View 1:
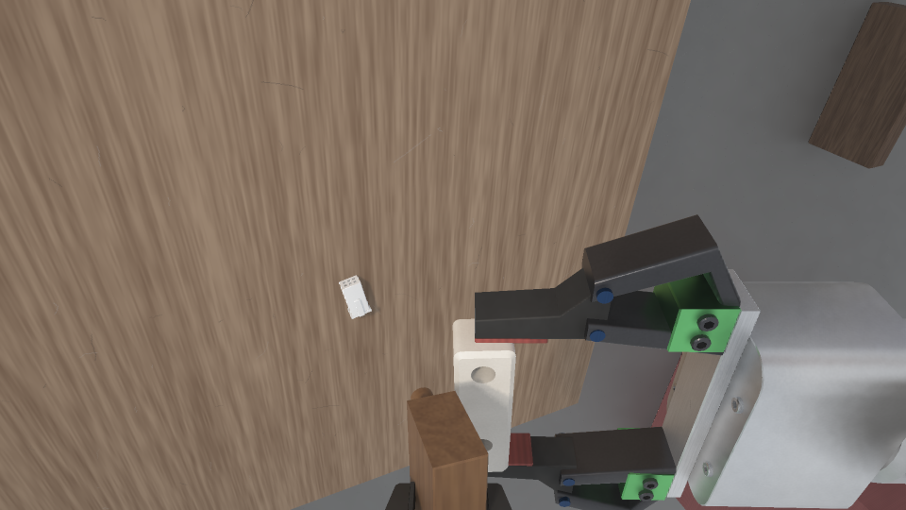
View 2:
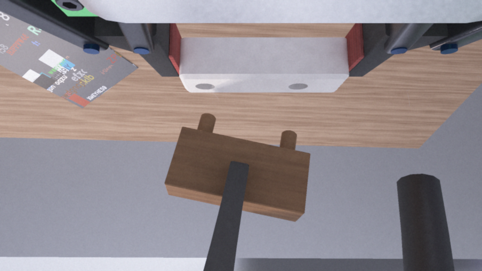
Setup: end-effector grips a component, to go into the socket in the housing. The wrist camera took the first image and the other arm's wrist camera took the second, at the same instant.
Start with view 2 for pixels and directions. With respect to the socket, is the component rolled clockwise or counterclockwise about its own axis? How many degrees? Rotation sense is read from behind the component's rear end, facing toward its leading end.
3 deg clockwise
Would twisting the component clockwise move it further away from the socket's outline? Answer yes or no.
Yes
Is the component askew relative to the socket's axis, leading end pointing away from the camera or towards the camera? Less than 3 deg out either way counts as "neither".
Away
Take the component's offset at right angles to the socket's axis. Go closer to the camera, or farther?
Closer.
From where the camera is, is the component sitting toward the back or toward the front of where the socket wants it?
back
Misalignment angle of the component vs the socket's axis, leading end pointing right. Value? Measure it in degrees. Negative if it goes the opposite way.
10
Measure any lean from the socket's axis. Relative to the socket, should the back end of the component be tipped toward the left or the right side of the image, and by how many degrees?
Toward the right side, 10 degrees
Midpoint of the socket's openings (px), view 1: (482, 412)
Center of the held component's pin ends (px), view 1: (422, 442)
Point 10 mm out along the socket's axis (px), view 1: (484, 438)
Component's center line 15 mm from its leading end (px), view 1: (436, 478)
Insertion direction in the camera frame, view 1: [-0.01, -0.59, 0.80]
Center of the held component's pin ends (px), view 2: (249, 125)
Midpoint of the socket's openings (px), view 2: (251, 86)
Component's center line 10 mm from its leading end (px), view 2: (245, 144)
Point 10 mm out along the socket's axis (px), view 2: (251, 111)
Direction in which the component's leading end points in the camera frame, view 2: [0.19, -0.86, 0.47]
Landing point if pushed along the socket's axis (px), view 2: (248, 100)
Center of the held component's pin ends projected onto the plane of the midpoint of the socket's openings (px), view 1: (423, 413)
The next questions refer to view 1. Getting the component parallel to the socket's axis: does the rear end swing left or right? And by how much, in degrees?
17 deg left
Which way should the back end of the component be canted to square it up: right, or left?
It should be canted left.
